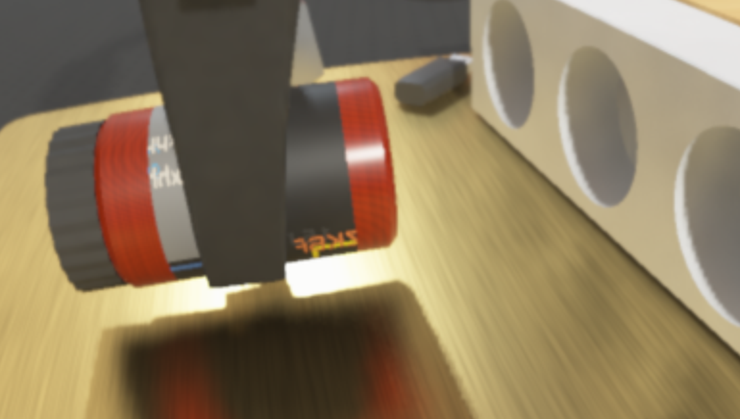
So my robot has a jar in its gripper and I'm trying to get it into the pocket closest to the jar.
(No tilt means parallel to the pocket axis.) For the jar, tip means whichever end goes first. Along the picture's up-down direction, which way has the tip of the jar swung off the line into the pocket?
Downward
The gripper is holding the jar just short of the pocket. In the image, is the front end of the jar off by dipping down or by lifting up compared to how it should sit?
down
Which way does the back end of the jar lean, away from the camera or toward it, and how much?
Away from the camera, 6 degrees.
